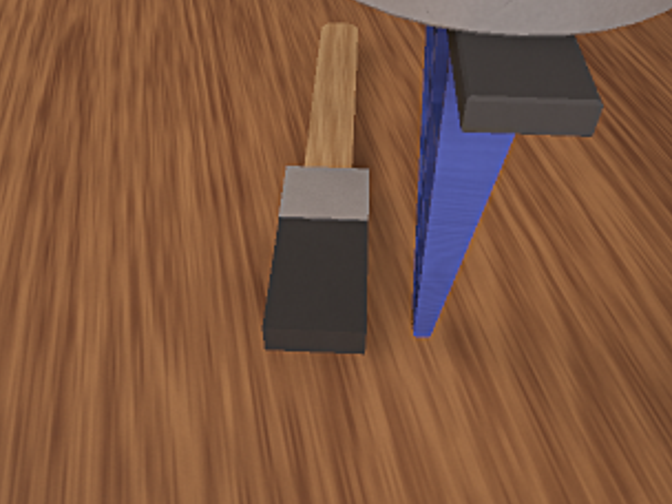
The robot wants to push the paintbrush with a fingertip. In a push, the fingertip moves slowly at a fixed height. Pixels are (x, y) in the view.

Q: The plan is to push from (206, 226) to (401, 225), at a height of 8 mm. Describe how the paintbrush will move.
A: It slides, and turns counterclockwise by about 25° (seen from above).
